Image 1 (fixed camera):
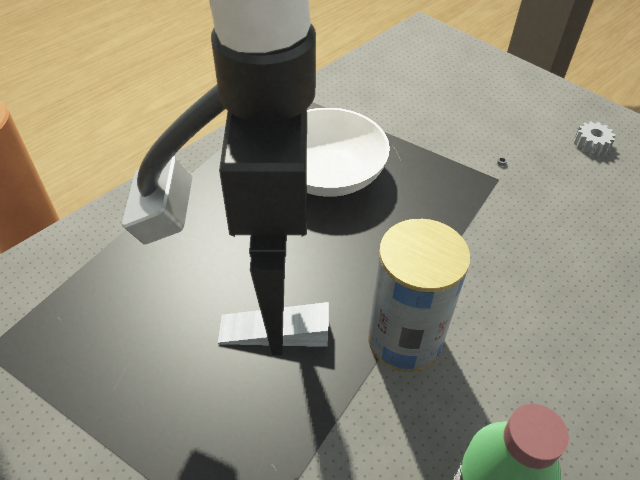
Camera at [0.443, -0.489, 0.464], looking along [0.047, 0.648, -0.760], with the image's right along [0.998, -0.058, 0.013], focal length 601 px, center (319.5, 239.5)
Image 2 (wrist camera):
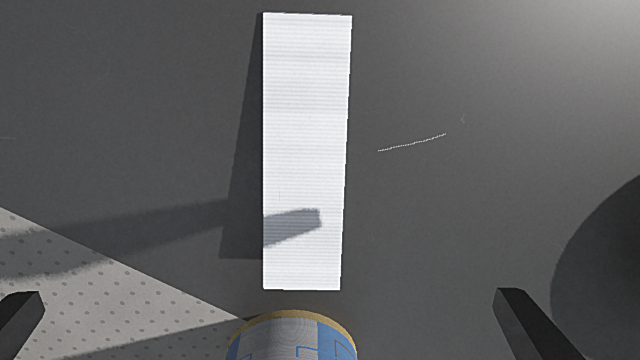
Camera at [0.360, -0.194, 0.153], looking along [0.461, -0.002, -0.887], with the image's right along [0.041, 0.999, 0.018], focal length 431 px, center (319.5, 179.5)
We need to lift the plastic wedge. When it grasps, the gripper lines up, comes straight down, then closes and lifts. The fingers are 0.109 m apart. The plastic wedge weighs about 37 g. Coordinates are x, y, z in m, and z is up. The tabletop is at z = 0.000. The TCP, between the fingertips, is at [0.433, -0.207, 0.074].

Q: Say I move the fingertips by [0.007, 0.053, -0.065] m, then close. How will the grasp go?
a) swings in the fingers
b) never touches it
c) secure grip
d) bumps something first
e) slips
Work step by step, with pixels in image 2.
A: Open fingertips: [282, 186] and [564, 185]
Their height above the table: 0.009 m
Way in: a finger hits the plastic wedge at [268, 206].
Answer: d

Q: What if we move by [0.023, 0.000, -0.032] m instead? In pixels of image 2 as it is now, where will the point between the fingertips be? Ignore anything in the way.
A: [285, 284]

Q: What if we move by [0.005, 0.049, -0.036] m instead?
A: [434, 225]

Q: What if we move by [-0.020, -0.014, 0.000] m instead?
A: [198, 232]

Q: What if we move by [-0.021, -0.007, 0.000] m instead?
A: [232, 228]

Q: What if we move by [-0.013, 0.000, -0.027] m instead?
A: [274, 198]
